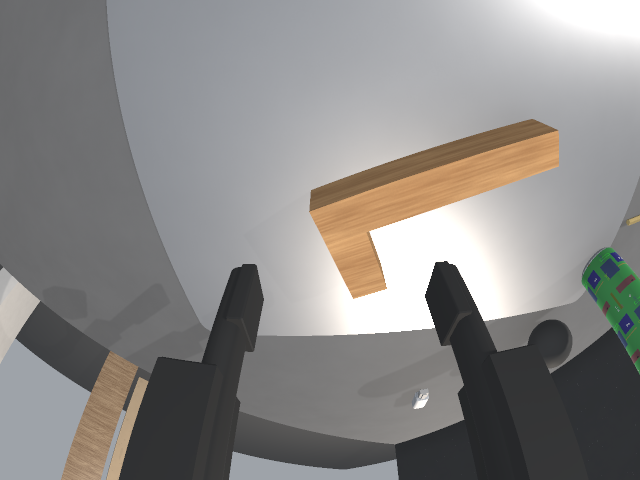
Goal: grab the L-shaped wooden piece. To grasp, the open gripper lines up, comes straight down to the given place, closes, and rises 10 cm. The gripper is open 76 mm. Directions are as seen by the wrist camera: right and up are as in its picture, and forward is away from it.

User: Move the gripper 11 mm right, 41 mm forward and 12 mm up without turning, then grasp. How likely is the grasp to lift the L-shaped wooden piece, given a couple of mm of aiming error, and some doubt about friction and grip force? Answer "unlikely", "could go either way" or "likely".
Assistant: likely
